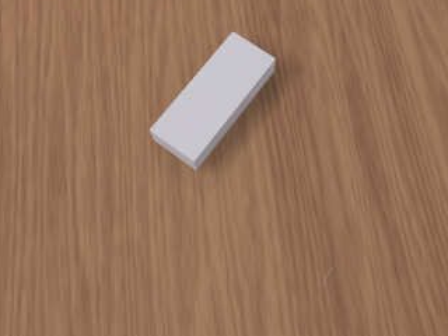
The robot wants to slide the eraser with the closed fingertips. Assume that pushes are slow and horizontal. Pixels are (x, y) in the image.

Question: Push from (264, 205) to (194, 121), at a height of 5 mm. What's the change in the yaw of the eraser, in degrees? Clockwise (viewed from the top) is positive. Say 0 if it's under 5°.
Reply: 20
